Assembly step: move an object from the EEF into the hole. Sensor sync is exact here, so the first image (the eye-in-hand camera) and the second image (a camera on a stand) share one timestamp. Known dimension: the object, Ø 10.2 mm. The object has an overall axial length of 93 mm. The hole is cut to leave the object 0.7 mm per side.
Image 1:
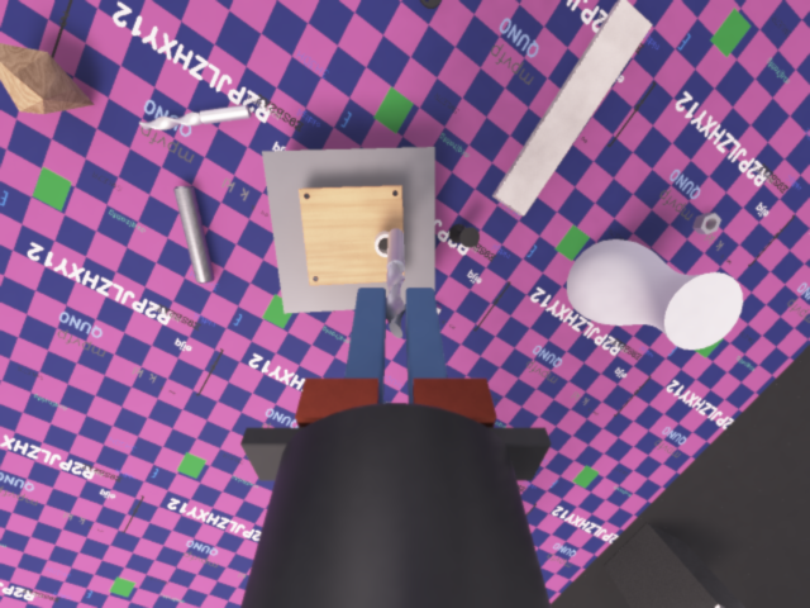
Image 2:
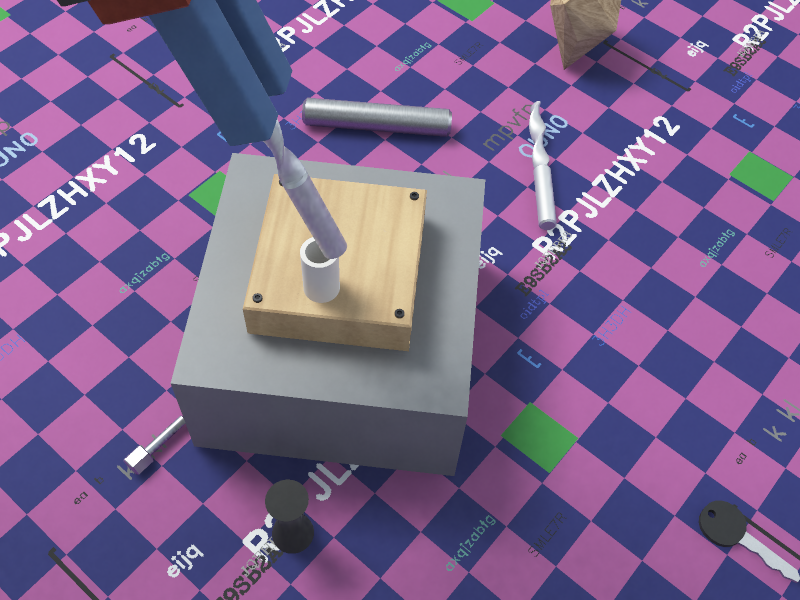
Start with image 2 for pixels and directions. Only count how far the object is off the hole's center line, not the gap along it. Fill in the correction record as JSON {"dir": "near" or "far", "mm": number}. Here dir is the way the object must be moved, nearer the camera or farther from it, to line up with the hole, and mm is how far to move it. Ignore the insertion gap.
{"dir": "far", "mm": 7}
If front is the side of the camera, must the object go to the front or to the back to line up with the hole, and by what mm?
To the back, 7 mm.
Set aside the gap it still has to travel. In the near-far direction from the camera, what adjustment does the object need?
Move it farther from the camera.
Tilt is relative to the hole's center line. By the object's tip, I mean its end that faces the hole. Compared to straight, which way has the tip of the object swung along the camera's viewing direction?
Toward the camera
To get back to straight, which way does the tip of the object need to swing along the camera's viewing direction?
Away from the camera
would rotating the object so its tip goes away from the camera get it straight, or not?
yes
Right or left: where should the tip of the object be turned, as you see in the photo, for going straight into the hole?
left
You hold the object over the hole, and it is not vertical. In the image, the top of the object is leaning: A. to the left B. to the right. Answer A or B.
A
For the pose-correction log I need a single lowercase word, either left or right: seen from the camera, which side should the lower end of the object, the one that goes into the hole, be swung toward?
left
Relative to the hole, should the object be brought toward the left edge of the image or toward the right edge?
It should be brought toward the left edge.
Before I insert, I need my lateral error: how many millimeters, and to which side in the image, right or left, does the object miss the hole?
7 mm, right
